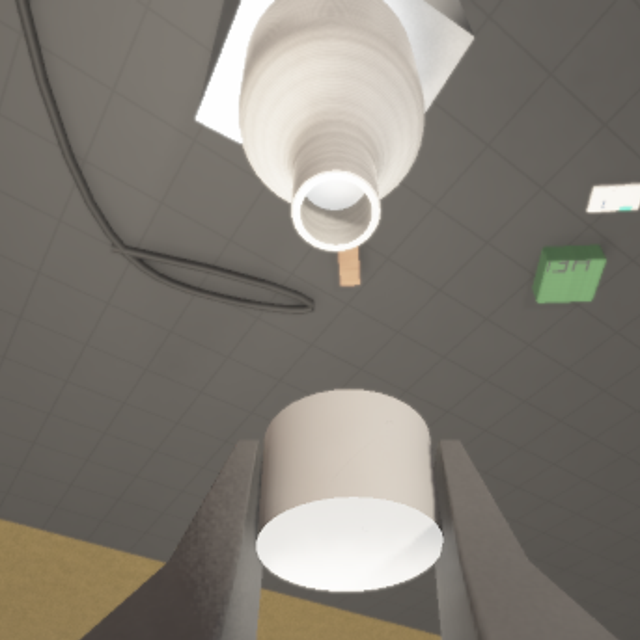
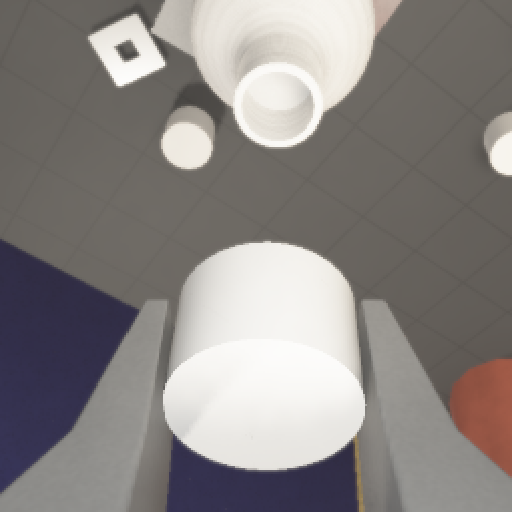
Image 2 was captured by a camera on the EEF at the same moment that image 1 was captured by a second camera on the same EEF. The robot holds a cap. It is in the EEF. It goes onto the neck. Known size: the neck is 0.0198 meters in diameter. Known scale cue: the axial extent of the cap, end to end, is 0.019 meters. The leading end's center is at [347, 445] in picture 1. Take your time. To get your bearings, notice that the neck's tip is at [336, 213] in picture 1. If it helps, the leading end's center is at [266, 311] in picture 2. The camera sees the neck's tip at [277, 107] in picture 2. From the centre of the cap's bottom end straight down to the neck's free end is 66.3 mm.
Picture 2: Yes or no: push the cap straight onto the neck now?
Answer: Yes. It's lined up and straight, so guide it straight on.
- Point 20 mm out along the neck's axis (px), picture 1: [338, 268]
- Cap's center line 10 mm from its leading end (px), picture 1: [348, 497]
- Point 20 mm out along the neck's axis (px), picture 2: [275, 153]
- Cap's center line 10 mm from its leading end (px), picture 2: [265, 360]
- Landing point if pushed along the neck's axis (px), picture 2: [277, 107]
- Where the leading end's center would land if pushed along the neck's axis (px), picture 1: [336, 213]
